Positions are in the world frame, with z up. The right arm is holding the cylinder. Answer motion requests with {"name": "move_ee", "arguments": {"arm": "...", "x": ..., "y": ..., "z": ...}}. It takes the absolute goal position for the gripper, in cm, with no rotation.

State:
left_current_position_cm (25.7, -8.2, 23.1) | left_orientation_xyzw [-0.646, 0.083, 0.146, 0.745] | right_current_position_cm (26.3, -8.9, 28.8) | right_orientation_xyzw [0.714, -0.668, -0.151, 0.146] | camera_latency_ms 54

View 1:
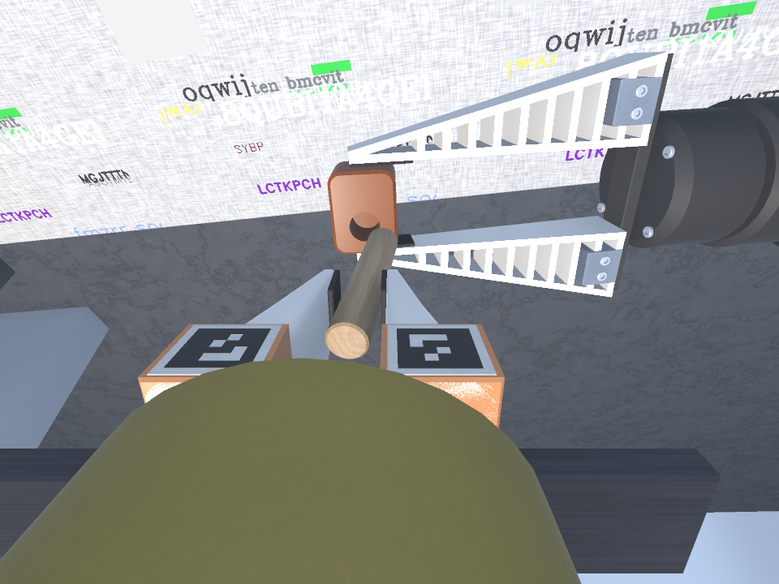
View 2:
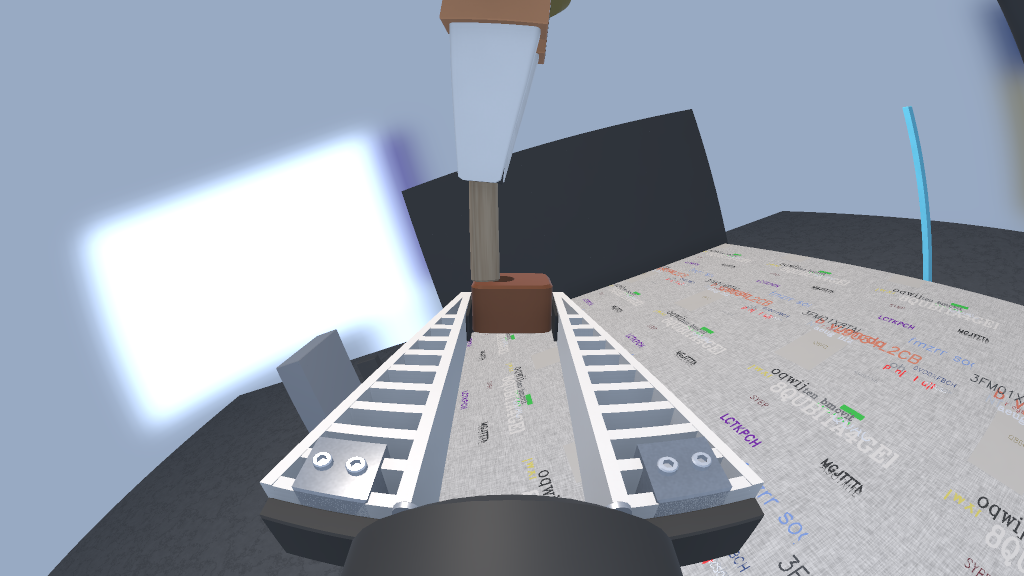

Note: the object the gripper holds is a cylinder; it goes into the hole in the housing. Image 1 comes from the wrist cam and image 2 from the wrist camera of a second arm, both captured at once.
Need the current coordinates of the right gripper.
(26.3, -8.9, 28.8)
